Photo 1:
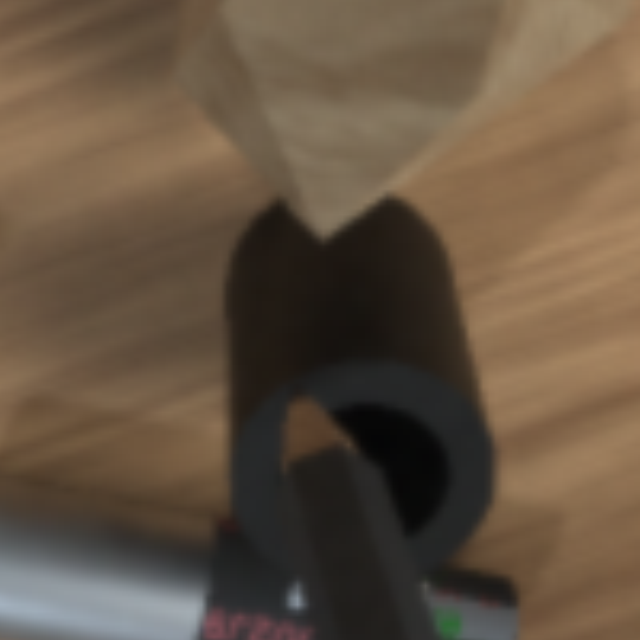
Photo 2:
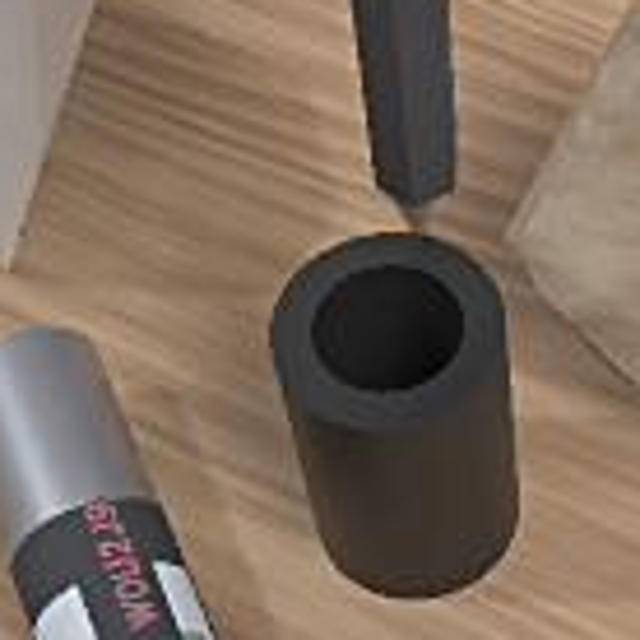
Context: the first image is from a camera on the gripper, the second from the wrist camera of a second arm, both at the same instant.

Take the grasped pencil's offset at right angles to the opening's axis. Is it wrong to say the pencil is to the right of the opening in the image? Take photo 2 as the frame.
No

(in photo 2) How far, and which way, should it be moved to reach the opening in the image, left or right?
5.7 mm left

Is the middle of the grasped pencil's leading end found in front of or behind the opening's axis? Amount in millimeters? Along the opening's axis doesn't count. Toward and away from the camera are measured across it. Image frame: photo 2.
11.9 mm behind

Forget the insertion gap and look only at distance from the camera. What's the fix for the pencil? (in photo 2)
Move it toward the camera.

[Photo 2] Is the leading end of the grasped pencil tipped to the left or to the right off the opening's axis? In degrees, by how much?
1° left

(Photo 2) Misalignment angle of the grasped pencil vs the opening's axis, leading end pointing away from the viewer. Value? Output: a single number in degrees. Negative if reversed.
9

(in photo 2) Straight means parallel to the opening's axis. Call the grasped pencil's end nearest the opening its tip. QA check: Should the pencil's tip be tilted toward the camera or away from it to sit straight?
The tip should be tilted 9° toward the camera.
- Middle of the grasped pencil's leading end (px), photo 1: [295, 388]
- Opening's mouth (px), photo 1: [364, 479]
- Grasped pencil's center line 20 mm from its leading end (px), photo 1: [332, 504]
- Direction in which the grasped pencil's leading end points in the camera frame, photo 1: [-0.26, -0.56, 0.78]
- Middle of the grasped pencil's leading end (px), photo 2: [423, 240]
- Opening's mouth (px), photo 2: [387, 327]
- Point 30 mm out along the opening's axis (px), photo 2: [361, 171]
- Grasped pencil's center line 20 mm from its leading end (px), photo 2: [415, 157]
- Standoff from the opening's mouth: 0.2 mm
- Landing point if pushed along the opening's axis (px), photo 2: [423, 240]
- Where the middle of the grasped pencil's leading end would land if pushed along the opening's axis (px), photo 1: [295, 388]
